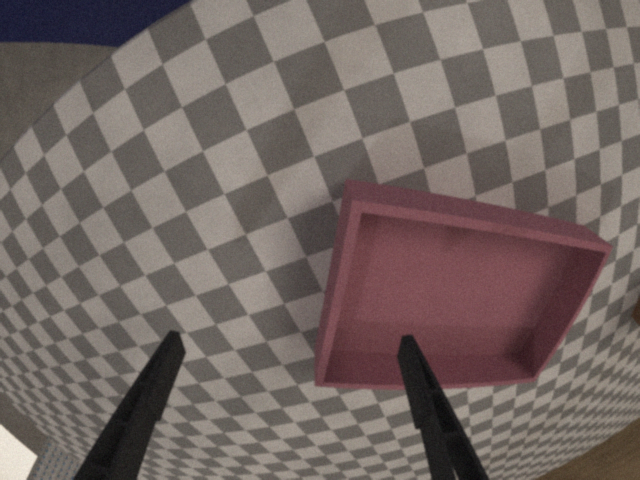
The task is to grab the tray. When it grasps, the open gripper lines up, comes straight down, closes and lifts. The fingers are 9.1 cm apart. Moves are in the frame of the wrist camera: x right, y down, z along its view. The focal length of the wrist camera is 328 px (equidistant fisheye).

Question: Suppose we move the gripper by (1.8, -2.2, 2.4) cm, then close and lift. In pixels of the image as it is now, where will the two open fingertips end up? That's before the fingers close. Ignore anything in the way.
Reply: (234, 285) and (424, 285)

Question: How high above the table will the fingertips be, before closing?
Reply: 0.6 cm

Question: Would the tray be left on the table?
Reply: No
